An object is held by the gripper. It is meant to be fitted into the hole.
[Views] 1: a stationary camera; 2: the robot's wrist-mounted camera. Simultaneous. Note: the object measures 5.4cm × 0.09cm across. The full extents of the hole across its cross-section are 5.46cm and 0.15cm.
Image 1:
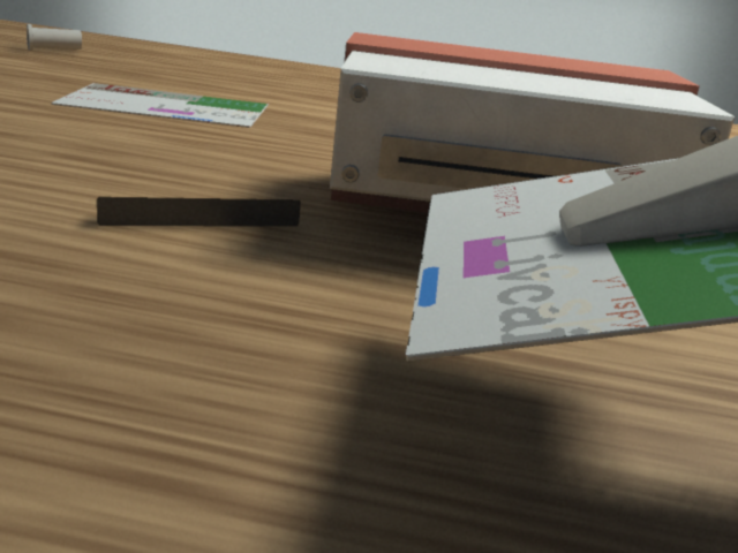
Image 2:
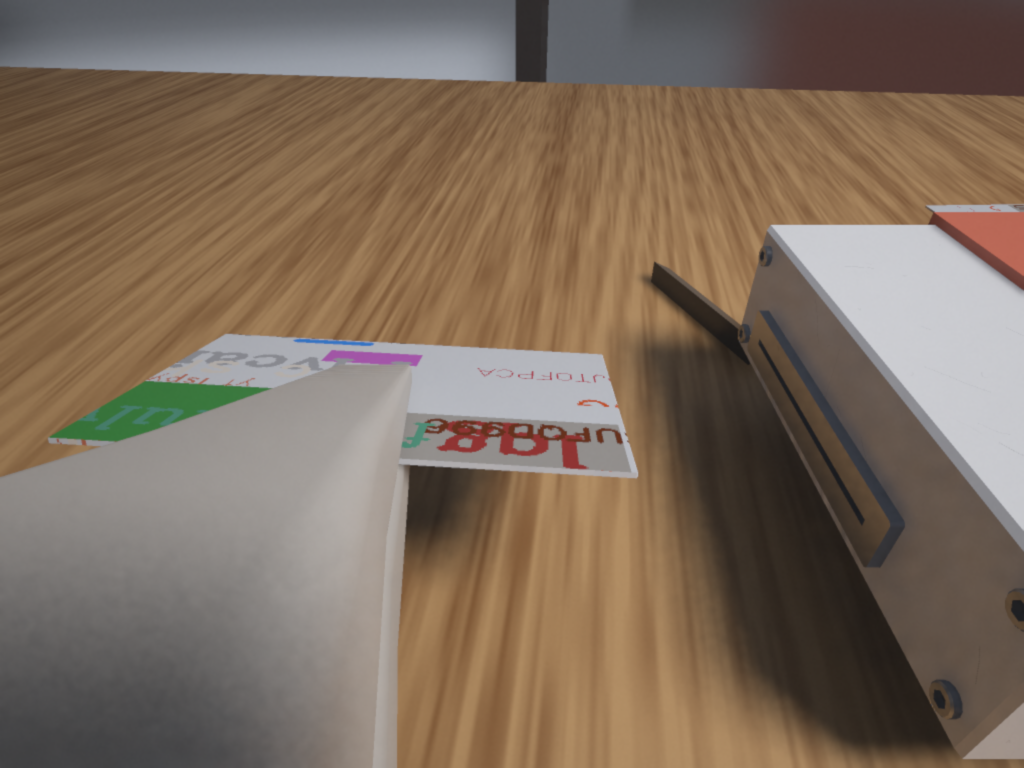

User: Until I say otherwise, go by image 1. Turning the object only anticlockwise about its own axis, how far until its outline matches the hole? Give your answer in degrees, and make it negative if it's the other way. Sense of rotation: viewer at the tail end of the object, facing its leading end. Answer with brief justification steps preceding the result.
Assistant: Across its leading end, its midline runs from (438, 195) to (674, 160)
Matched to the hole, that would run from (438, 163) to (671, 194)
So it's rolled about 17° anticlockwise
Answer: -17
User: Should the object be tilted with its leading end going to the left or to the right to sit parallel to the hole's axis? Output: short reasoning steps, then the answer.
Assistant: Leading end at (553, 178)
50 mm back along its center line: (583, 246)
If it were straight, that would be at (598, 257)
The difference has a component of 15.7 px to the left
At about 6.15 px/mm, that's 15.7 / 6.15 = 2.6 mm
Its tail end leans asin(2.6 / 50) = 3° that way, so its leading end points to the right
Answer: Left
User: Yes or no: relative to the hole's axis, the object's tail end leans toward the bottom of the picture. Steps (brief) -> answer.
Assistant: Leading end at (553, 178)
50 mm back along its center line: (583, 246)
If it were straight, that would be at (598, 257)
The difference has a component of 10.0 px toward the top of the picture
At about 5.75 px/mm, that's 10.0 / 5.75 = 1.7 mm
Its tail end leans asin(1.7 / 50) = 2° that way, so its leading end points toward the bottom of the picture
Answer: No
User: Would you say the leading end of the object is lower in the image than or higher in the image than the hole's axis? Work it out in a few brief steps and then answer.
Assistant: Leading end at (553, 178), hole at (498, 171)
Gap along the axis ≈ 39.6 mm
Pushed straight in, it lands at (532, 140)
Its miss has a component of 31.9 px toward the top of the picture
Scale that way ≈ 3.7 px/mm
Offset = 31.9 / 3.7 = 8.6 mm
Answer: Higher
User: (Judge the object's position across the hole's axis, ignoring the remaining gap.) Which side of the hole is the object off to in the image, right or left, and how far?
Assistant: Right, 8.2 mm
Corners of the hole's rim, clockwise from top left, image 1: (401, 156), (597, 181), (596, 186), (400, 162)
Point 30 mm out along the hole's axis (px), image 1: (509, 203)
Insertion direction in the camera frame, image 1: [0.06, -0.38, 0.92]
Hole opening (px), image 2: (802, 416)
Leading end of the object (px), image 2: (616, 402)
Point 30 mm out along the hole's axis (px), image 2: (653, 416)
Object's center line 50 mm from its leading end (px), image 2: (346, 387)
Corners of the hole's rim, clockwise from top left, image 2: (760, 340), (862, 516), (859, 522), (759, 345)
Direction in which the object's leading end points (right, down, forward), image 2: [1.00, 0.06, -0.03]
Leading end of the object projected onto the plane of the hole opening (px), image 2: (831, 402)
